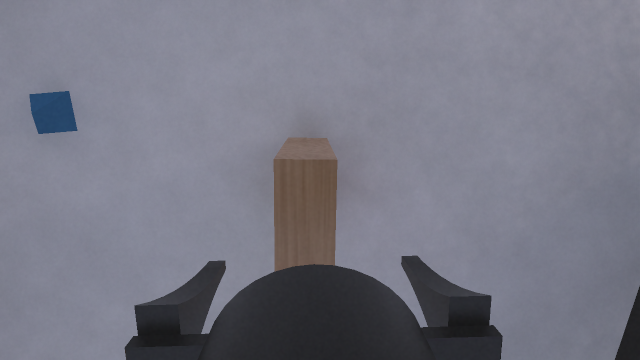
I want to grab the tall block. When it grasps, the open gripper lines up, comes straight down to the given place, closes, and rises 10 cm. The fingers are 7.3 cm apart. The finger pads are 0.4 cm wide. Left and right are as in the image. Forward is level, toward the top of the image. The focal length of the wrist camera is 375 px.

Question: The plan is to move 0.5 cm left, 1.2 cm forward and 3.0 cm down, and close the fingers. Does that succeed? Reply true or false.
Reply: false
